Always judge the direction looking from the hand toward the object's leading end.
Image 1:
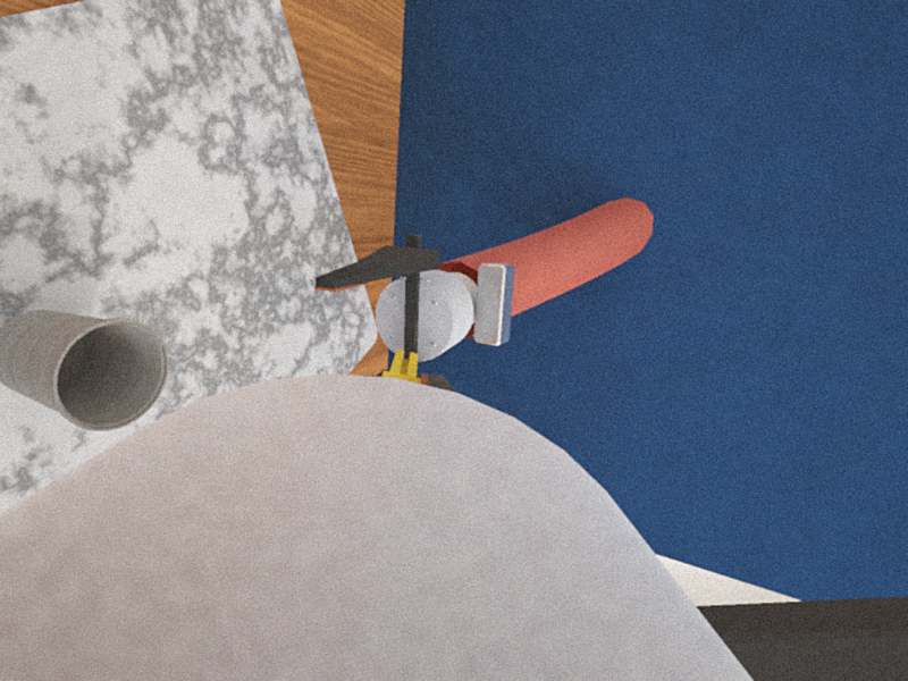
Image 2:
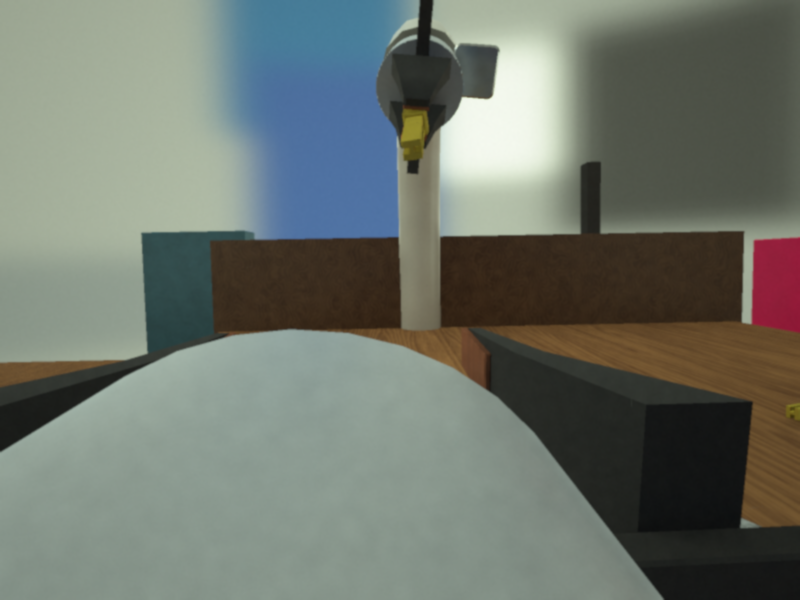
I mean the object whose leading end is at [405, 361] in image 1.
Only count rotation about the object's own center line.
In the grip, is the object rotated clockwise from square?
Yes
